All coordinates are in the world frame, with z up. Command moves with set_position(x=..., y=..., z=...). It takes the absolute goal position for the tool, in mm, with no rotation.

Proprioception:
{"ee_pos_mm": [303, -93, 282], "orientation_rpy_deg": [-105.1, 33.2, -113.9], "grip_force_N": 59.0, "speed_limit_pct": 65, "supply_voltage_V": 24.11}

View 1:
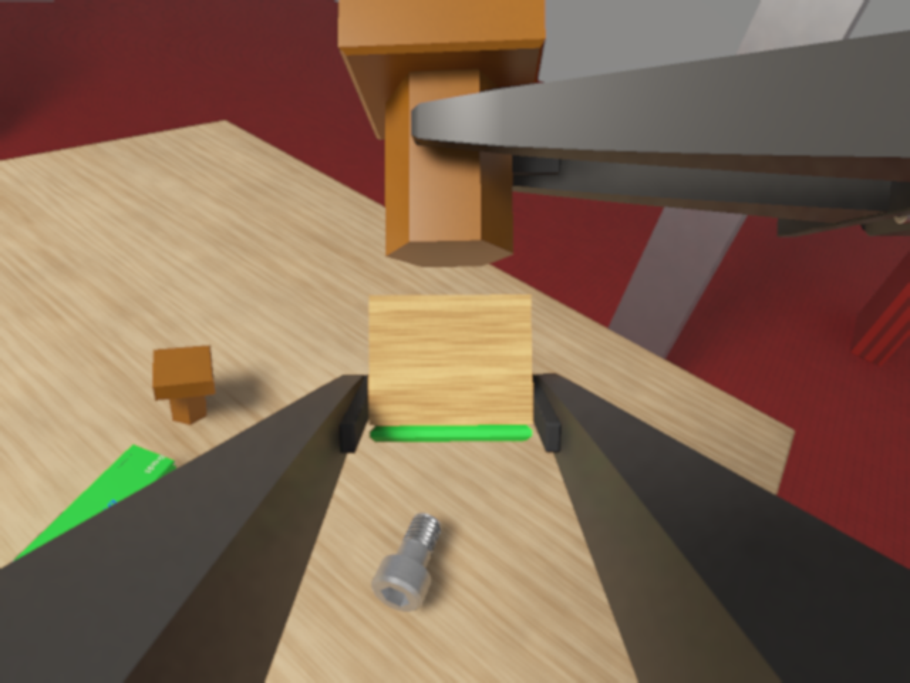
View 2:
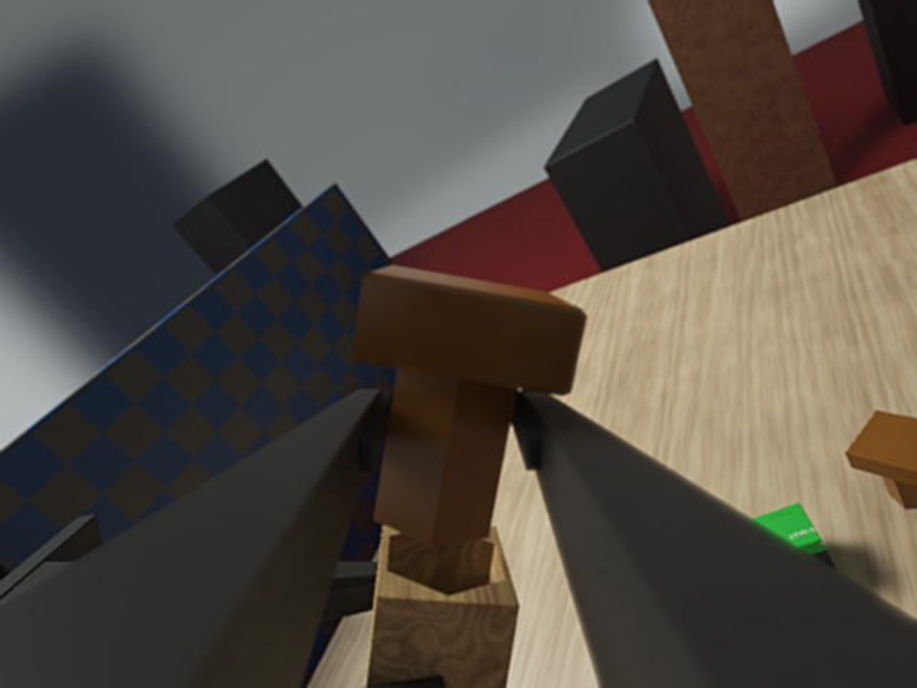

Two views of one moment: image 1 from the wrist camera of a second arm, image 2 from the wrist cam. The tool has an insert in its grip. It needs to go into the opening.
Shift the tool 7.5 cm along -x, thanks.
set_position(x=228, y=-93, z=282)
